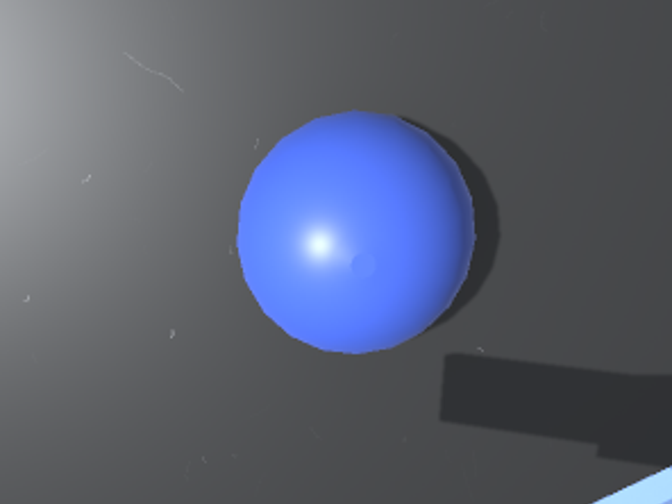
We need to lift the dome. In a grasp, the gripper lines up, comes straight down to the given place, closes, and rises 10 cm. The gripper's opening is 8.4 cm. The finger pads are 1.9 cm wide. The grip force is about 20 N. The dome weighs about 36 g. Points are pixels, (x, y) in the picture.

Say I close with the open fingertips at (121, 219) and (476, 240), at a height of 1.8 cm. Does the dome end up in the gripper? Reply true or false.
false
